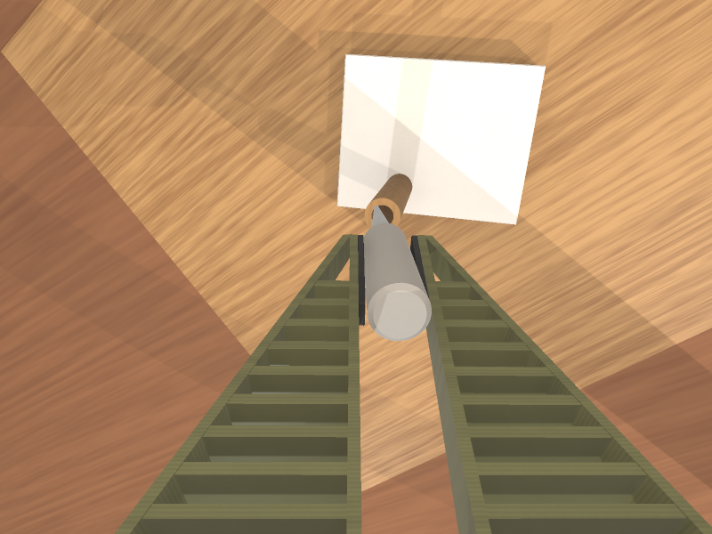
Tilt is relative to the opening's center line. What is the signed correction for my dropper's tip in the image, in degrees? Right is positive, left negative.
10°
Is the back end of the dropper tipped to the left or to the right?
right
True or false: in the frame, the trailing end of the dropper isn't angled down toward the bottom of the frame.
False
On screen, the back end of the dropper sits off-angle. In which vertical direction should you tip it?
Up
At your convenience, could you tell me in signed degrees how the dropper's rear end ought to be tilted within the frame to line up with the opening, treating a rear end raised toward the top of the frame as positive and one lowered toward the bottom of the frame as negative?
+2°
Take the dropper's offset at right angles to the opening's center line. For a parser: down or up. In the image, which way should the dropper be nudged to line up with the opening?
down
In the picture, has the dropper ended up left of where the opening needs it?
Yes
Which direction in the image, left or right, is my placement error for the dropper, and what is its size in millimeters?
Left, 1.1 mm
